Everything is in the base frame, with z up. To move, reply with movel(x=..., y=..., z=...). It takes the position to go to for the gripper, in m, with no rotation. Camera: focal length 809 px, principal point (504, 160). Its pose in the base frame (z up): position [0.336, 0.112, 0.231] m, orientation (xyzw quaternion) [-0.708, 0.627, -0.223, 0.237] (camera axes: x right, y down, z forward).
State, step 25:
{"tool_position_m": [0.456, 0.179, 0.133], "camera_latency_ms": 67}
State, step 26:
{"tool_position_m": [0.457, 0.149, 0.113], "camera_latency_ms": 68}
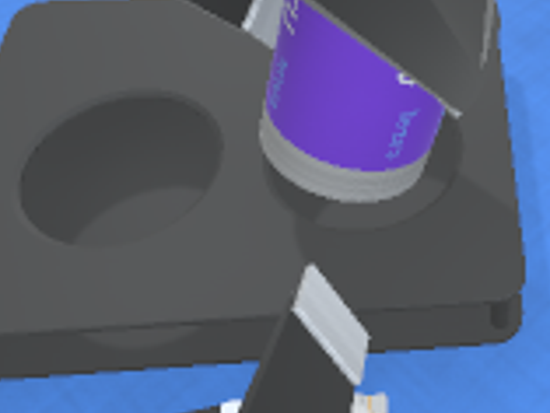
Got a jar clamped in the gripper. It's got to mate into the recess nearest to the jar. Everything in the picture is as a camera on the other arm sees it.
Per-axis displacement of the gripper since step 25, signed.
[0.001, -0.030, -0.020]

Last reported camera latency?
68 ms

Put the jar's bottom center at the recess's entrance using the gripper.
movel(x=0.464, y=0.147, z=0.104)

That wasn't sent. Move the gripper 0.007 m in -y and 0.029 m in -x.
movel(x=0.428, y=0.142, z=0.113)
